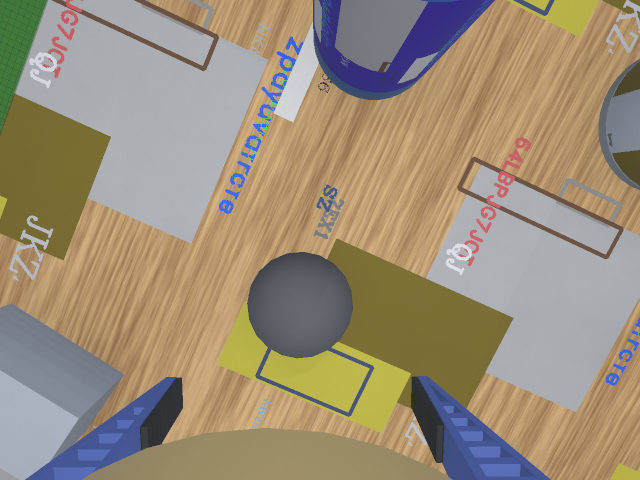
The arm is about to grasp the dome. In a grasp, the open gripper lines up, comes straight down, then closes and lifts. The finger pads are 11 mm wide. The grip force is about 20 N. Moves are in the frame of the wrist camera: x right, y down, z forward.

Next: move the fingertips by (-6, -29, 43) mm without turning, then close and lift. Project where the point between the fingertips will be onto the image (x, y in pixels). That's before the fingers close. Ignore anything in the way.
(290, 290)

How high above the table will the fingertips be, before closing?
17 mm

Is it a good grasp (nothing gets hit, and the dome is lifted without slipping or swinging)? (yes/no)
no

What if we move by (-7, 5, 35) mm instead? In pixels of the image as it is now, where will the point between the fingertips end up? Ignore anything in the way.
(284, 372)

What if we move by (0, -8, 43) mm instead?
(302, 337)

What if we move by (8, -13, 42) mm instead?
(320, 326)

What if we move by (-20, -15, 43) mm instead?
(257, 321)

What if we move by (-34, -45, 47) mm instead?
(229, 253)

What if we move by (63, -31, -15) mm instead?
(502, 305)

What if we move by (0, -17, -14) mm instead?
(294, 352)
